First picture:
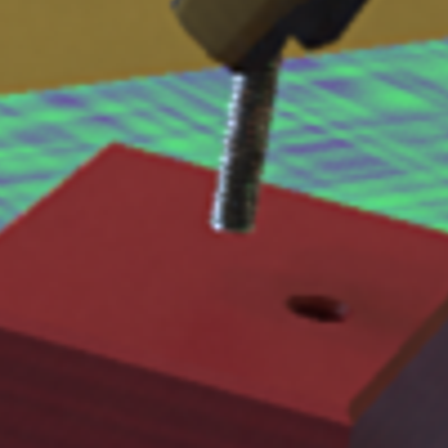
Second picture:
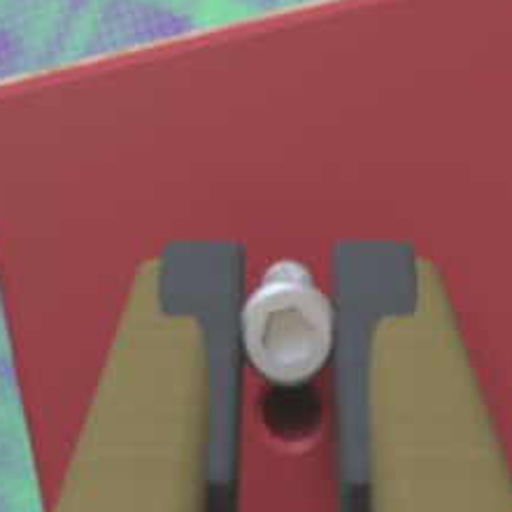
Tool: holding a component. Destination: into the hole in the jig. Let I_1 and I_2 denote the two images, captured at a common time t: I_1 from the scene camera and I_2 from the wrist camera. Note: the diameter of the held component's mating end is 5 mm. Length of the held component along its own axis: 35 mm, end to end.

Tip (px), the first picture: [232, 226]
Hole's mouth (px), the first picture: [319, 308]
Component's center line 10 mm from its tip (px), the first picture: [246, 141]
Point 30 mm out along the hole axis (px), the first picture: [365, 48]
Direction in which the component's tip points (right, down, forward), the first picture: [-0.17, 0.87, 0.47]
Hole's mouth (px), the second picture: [291, 411]
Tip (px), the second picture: [287, 287]
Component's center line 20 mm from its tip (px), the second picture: [287, 311]
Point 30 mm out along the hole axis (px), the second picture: [293, 474]
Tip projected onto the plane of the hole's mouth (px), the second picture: [287, 281]
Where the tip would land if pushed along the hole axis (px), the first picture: [224, 273]
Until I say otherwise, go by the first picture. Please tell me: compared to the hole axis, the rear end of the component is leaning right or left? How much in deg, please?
0.0°
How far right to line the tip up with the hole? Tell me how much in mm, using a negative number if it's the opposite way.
11
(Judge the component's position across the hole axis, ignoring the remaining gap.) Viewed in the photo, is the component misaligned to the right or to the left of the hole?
Left
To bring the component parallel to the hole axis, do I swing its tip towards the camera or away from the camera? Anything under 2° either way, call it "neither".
neither
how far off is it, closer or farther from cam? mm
farther, 5 mm
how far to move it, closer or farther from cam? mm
closer, 5 mm
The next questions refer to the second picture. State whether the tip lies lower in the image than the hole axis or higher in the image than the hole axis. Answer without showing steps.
Higher
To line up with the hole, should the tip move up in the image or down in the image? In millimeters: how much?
12 mm down
